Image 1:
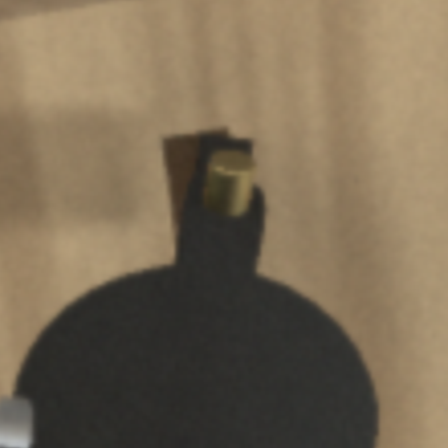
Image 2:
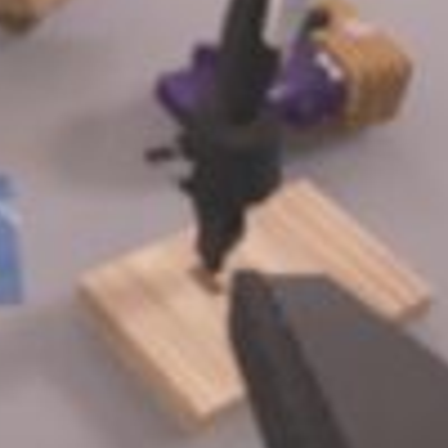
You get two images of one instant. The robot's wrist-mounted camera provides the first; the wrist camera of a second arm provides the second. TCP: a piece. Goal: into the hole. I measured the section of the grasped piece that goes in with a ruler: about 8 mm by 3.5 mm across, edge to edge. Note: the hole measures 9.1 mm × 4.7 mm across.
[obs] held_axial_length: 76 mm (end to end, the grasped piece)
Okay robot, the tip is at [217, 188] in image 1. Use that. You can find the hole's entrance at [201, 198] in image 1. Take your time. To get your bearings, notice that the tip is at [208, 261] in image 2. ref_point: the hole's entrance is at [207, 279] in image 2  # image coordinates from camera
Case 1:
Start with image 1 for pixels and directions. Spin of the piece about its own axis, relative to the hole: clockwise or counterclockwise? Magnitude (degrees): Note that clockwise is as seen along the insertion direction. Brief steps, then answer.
Across its tip, its midline runs from [191, 184] to [243, 192]
Matched to the hole, that would run from [191, 191] to [243, 185]
So it's rolled about 16° clockwise
So: Clockwise, 16°
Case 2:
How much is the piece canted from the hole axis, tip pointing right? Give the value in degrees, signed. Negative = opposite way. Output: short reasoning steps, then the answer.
Tip at [217, 188]
20 mm back along its center line: [200, 354]
If it were straight, that would be at [229, 338]
The difference has a component of 30.4 px left
At about 16.45 px/mm, that's 30.4 / 16.45 = 1.8 mm
Its tail end leans asin(1.8 / 20) = 5° that way, so its tip points right
So: 5
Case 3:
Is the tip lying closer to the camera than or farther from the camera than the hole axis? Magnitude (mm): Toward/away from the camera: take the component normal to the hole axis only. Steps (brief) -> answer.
Image 1: tip at [217, 188], hole at [201, 198]
Image 2: tip at [208, 261], hole at [207, 279]
Let g be the gap along the axis, d the offset away from image 1's camera, and s the offset to the right in image 1
s ≈ 1.1 mm
In image 1 it looks -0.5 mm out along the axis: 0.44 g + 0.9 d - 0.01 s = -0.5
In image 2 it looks 3.9 mm out along the axis: 0.71 g - 0.48 d + 0.51 s = 3.9
Solving: g = 3.3 mm, d = -2.1 mm
So: Closer, 2.1 mm
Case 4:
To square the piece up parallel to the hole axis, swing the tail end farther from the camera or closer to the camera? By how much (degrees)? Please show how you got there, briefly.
If it were straight, the piece would be seen about 26° from end-on
It's seen about 29° from end-on
Its tail end leans 29 - 26 = 3° farther from the camera, so its tip points closer to the camera
So: Closer, 3°
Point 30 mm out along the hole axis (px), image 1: [217, 430]
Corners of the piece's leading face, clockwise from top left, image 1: [201, 129], [254, 137], [233, 245], [182, 237]
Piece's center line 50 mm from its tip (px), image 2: [243, 84]
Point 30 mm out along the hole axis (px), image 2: [234, 174]
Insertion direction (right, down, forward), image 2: [-0.05, 0.70, 0.71]
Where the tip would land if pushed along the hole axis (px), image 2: [205, 271]
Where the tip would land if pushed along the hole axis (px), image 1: [215, 166]
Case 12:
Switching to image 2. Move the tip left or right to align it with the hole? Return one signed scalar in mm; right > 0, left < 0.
0.8
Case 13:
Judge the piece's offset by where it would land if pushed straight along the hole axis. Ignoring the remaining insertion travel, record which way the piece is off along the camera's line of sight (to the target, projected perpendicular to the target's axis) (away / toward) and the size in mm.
Away, 2.3 mm
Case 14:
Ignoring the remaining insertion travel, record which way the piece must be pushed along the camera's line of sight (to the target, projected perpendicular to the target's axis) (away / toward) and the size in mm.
Toward, 2.3 mm
